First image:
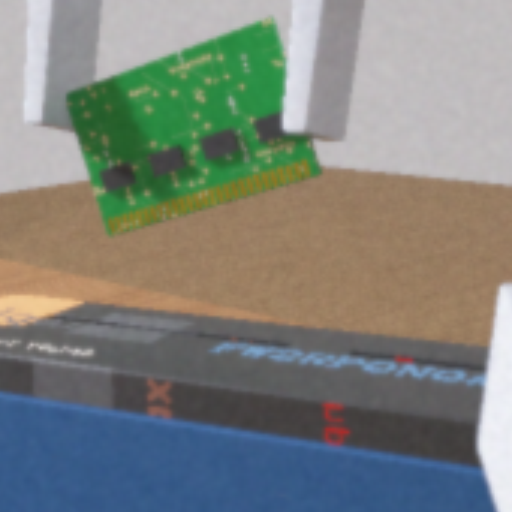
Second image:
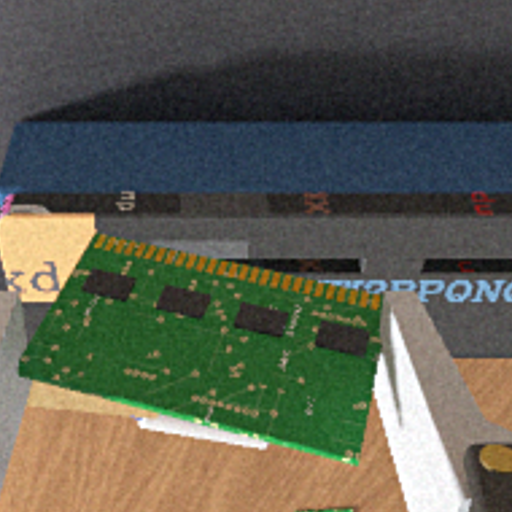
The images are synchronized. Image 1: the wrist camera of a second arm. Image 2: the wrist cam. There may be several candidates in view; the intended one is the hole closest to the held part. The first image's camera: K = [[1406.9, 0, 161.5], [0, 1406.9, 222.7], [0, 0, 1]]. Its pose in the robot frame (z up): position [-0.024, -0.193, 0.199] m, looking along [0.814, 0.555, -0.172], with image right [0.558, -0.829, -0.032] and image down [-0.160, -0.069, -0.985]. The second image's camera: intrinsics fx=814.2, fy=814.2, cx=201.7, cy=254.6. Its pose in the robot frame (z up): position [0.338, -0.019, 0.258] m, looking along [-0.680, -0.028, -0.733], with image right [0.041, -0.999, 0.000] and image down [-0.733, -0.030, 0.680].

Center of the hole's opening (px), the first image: [161, 328]
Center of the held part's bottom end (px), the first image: [210, 207]
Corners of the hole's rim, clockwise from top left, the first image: [42, 317], [53, 313], [291, 341], [283, 346]
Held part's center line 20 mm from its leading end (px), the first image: [183, 120]
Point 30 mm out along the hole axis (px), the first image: [156, 187]
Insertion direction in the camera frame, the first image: [0.03, 0.98, 0.17]
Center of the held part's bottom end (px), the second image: [237, 265]
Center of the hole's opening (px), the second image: [231, 267]
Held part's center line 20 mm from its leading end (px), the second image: [205, 346]
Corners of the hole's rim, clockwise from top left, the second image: [98, 260], [364, 260], [361, 273], [99, 273]
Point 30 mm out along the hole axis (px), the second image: [234, 372]
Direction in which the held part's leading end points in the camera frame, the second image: [0.30, -0.67, 0.68]
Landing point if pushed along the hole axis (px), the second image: [234, 190]
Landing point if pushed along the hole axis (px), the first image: [213, 306]

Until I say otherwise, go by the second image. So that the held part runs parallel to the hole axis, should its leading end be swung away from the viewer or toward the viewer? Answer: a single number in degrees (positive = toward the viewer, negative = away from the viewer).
-1

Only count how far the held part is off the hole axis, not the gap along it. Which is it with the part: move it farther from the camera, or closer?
Move it farther from the camera, 21.8 mm.

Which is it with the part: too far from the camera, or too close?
Too close to the camera, 21.8 mm.
